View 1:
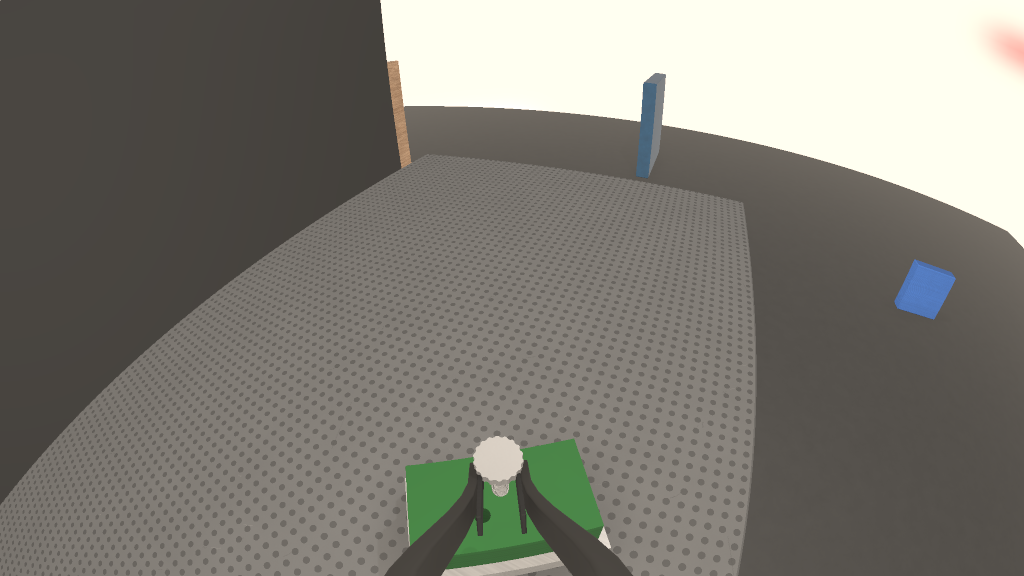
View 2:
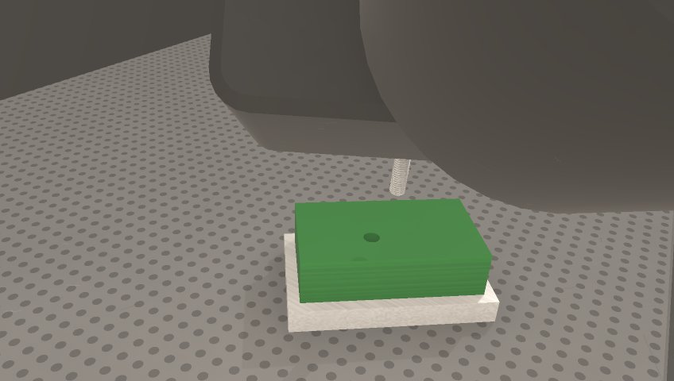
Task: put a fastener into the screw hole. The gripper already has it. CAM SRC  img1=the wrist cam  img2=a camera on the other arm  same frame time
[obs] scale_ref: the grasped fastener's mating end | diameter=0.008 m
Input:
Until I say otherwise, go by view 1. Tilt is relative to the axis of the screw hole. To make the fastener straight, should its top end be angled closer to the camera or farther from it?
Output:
It should be angled farther from the camera.
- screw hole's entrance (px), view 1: (482, 515)
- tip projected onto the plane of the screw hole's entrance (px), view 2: (392, 236)
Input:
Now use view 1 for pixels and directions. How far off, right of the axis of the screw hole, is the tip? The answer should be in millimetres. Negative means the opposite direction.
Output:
+11.2
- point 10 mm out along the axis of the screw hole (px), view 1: (480, 508)
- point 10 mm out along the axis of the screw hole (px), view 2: (373, 221)
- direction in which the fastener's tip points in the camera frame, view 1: [0.00, 0.71, 0.70]
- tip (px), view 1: (500, 489)
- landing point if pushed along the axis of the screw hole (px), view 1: (503, 511)
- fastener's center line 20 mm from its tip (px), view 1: (499, 474)
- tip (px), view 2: (397, 191)
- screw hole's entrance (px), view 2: (371, 237)
